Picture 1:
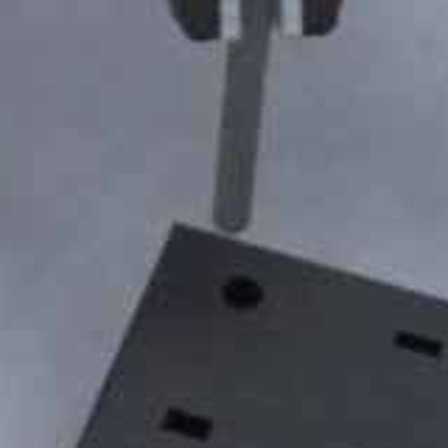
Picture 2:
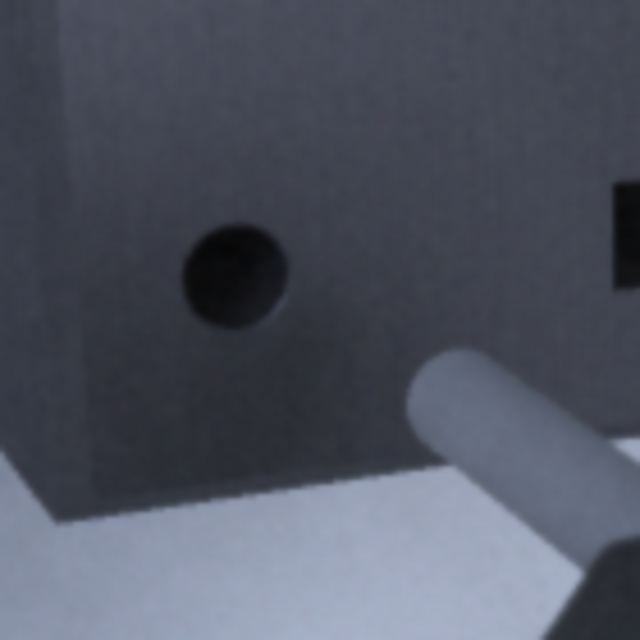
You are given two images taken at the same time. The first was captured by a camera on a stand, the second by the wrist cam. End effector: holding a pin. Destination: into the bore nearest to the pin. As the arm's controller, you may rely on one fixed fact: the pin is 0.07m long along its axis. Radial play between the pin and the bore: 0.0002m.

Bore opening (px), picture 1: (242, 292)
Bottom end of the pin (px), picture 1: (231, 219)
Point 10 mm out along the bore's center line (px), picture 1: (248, 235)
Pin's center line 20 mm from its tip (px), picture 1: (243, 94)
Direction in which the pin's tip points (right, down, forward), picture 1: [-0.02, 0.62, 0.78]
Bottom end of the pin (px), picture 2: (457, 400)
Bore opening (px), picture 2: (237, 278)
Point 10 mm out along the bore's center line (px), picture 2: (312, 339)
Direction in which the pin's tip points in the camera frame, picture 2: [-0.48, -0.32, 0.82]
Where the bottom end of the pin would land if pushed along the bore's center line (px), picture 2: (319, 295)
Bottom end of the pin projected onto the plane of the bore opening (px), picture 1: (221, 313)
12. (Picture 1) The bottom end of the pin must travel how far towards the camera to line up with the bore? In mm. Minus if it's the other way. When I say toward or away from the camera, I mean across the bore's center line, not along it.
-3.3
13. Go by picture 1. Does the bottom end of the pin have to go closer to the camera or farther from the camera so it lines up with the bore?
Farther
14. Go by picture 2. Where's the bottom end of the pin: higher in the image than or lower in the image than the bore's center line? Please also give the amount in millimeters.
1.3 mm lower
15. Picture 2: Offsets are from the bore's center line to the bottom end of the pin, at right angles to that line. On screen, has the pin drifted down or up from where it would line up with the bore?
Down
